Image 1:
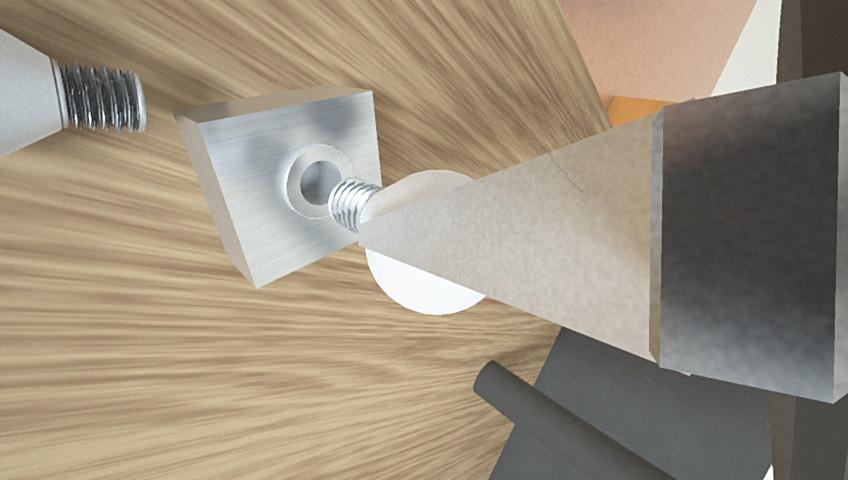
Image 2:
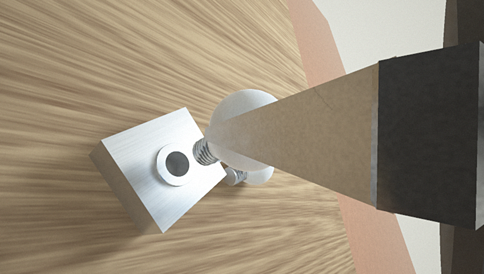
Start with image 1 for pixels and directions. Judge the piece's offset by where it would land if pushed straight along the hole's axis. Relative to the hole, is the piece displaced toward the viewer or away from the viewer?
Toward the viewer
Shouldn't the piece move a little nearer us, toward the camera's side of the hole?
No
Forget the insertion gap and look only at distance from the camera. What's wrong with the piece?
Too close to the camera.
